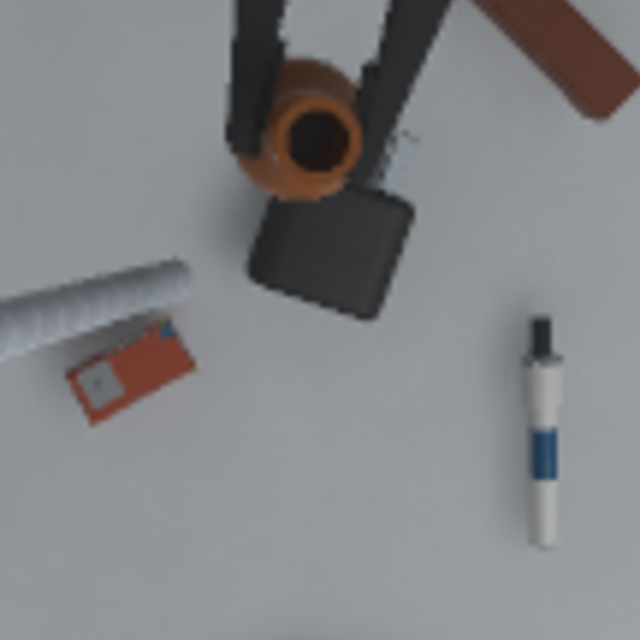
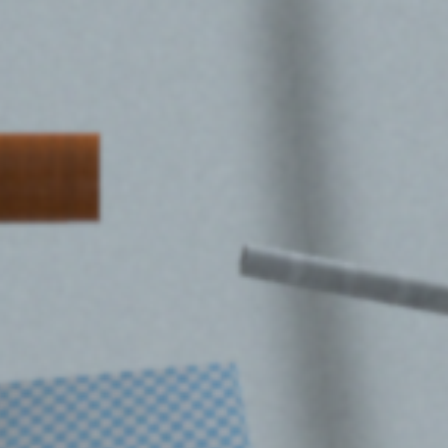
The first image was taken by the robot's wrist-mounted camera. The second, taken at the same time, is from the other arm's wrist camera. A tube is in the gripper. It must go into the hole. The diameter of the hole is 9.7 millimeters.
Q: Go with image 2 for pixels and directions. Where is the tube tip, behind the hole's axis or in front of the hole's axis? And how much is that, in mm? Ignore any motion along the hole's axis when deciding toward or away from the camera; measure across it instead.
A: Behind, 24.9 mm

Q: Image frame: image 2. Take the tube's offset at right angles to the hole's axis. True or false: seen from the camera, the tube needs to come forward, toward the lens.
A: True

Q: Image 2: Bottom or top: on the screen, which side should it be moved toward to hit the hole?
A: top

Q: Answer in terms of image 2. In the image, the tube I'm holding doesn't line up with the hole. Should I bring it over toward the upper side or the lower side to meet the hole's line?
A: upper

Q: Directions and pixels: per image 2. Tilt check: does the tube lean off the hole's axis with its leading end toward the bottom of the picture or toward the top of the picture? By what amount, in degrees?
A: Up, 11.2°

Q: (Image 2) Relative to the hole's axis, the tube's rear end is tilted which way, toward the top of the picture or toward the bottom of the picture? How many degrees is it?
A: Down, 11.2°
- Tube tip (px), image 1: (174, 279)
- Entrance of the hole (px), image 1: (318, 141)
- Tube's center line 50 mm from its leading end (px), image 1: (92, 303)
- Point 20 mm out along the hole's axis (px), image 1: (327, 147)
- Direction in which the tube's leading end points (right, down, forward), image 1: [0.08, 0.04, 1.00]
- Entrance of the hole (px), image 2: (100, 177)
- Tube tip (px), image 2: (243, 259)
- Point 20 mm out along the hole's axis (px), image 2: (232, 177)
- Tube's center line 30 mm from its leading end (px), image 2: (409, 291)
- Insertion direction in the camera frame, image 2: [-1.00, -0.01, -0.09]
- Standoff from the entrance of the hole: 24.8 mm
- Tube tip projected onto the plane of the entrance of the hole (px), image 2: (100, 261)
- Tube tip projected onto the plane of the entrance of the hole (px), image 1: (174, 260)

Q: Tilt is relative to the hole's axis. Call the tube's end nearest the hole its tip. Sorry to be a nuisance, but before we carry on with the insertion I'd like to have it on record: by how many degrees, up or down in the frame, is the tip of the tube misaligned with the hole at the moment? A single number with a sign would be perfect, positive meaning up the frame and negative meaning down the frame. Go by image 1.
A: -3.4°

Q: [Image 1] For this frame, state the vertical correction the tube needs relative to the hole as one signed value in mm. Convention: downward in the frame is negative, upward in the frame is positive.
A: +18.0 mm
